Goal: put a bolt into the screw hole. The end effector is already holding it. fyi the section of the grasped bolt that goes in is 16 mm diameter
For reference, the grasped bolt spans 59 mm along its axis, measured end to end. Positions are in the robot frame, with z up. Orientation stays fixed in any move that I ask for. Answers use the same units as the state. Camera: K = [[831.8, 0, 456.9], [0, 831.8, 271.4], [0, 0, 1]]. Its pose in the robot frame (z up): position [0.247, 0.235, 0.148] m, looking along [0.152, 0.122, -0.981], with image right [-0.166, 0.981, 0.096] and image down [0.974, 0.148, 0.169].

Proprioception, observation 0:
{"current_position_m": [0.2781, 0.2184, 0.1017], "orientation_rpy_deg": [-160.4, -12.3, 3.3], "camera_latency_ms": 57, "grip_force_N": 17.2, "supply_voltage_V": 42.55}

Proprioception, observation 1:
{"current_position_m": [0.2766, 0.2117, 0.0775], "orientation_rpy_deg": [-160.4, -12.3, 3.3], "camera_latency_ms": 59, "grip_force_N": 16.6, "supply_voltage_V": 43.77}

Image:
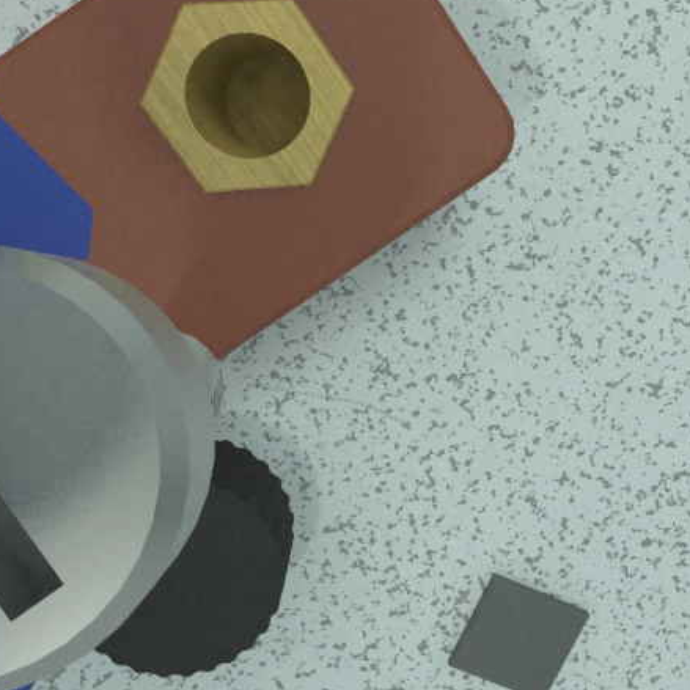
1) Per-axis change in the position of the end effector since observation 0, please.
[-0.0015, -0.0067, -0.0242]

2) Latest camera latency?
59 ms

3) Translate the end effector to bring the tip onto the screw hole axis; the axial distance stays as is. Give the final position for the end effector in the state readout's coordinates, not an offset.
[0.2364, 0.2159, 0.0775]
